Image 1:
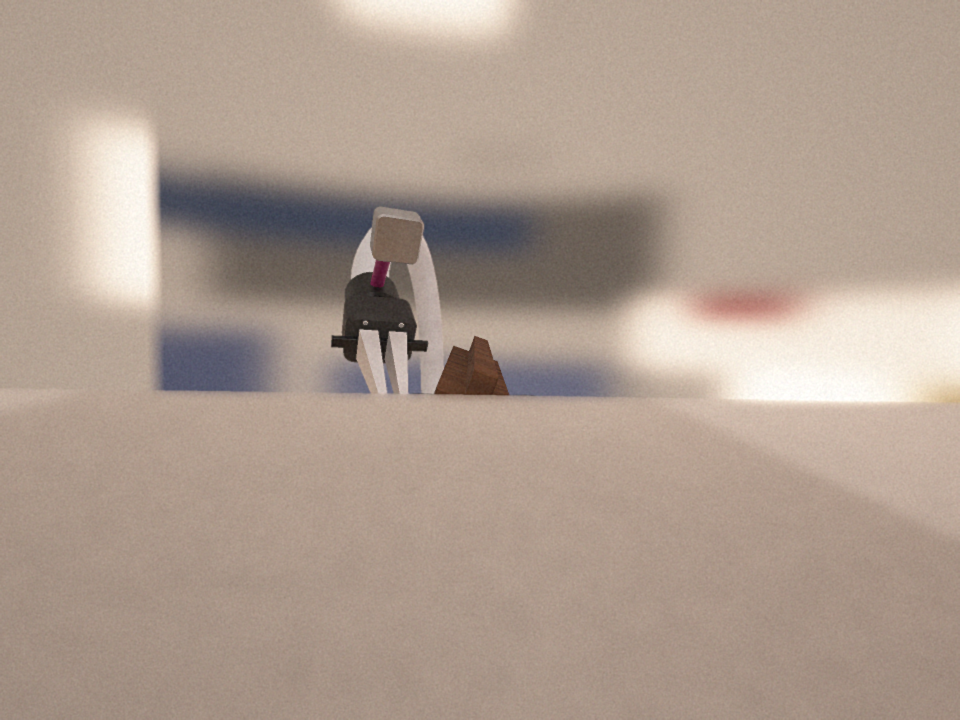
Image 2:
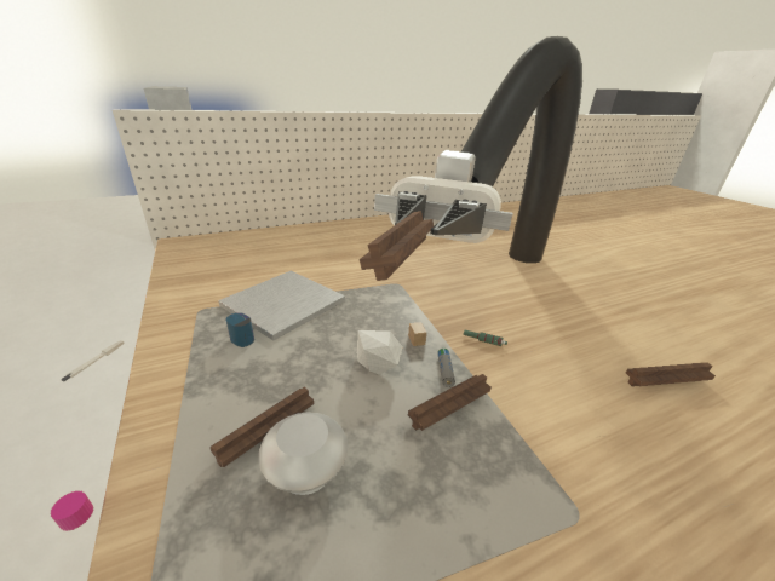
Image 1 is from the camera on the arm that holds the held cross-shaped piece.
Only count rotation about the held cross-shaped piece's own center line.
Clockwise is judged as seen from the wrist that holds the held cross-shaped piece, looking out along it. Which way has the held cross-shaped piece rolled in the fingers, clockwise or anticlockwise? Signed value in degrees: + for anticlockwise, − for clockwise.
-19
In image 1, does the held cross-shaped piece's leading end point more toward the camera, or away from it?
away
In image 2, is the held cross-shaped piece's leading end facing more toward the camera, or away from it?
toward
